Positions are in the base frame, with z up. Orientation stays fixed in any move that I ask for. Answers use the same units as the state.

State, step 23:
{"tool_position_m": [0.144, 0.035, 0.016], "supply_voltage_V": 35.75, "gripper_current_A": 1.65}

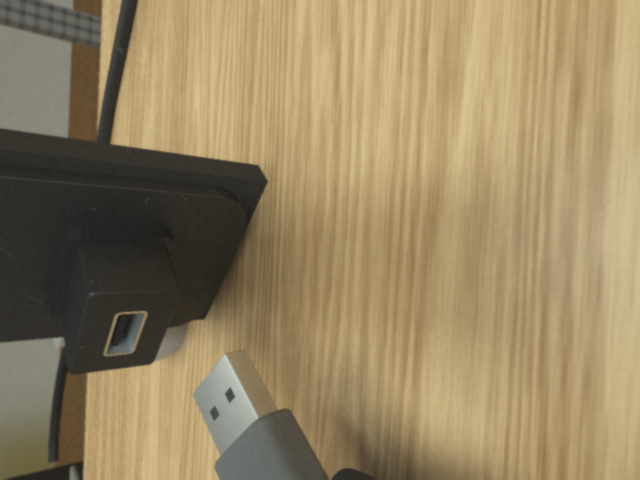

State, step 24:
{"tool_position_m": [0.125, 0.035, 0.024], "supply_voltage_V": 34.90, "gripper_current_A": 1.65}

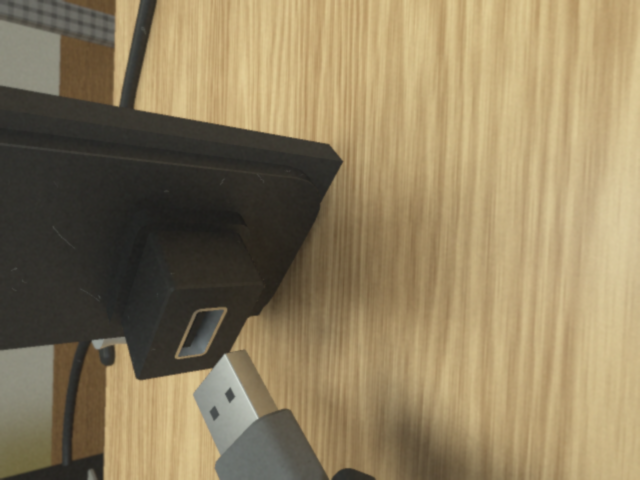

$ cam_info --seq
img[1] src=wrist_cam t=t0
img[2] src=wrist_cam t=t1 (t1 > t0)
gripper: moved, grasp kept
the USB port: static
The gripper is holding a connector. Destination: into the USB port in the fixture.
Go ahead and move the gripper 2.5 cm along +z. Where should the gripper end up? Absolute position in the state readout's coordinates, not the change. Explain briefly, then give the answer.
Now at [0.125, 0.035, 0.024]
Move by [0.000, 0.000, 0.025]
x: 0.125 + 0.000 = 0.125
y: 0.035 + 0.000 = 0.035
z: 0.024 + 0.025 = 0.049
=> [0.125, 0.035, 0.049]
